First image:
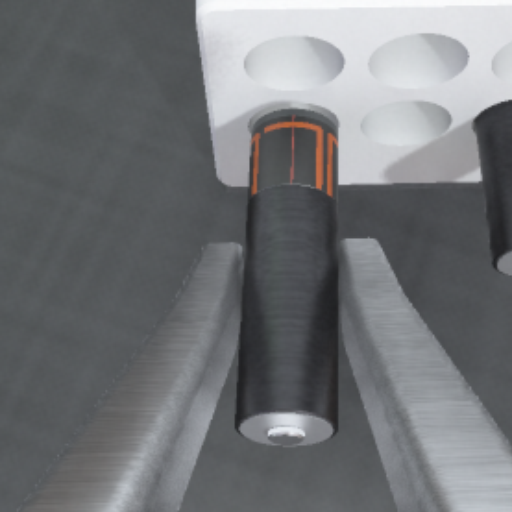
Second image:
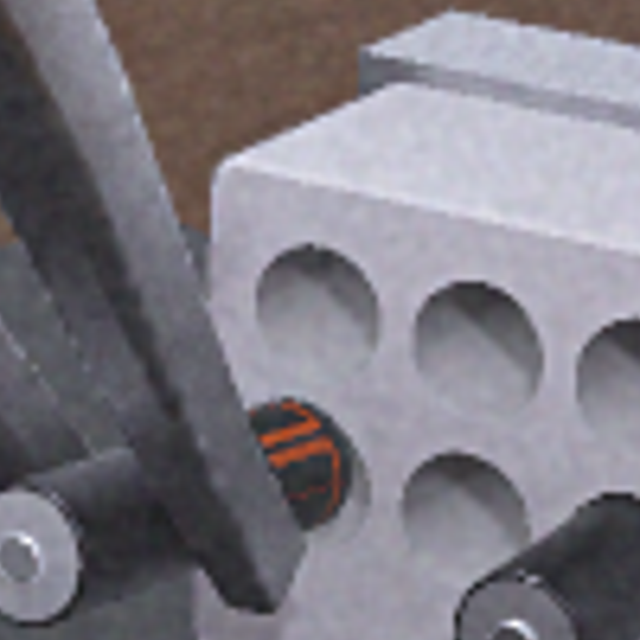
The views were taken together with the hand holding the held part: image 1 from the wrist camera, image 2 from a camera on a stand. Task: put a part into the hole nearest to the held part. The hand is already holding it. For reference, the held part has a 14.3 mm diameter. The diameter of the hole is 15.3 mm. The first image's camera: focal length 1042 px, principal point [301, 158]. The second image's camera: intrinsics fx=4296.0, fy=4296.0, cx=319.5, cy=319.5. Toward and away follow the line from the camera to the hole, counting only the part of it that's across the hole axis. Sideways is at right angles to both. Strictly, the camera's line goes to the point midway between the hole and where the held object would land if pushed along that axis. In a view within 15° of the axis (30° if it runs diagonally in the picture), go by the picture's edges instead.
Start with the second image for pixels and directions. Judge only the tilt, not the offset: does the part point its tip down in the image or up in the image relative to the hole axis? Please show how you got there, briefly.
Tip at [296, 463]
50 mm back along its center line: [23, 556]
If it were straight, that would be at [41, 612]
The difference has a component of 57.5 px up in the image
At about 10.4 px/mm, that's 57.5 / 10.4 = 5.5 mm
Its back end leans asin(5.5 / 50) = 6° that way, so its tip points down in the image
Answer: down

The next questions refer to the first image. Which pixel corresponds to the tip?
[294, 132]

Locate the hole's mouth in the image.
[293, 126]

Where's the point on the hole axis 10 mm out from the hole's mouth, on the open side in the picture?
[295, 179]

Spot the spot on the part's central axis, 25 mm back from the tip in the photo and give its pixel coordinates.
[291, 268]

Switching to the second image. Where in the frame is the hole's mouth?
[307, 482]

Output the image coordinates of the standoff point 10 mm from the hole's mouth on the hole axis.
[261, 509]

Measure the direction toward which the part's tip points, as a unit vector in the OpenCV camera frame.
[0.52, -0.15, 0.84]

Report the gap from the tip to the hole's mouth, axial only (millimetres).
3.0

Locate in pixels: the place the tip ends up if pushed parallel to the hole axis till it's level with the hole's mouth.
[310, 455]

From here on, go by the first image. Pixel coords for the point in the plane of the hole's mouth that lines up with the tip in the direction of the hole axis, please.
[294, 116]

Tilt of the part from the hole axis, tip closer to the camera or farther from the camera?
farther

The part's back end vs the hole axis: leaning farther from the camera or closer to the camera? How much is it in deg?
6° closer
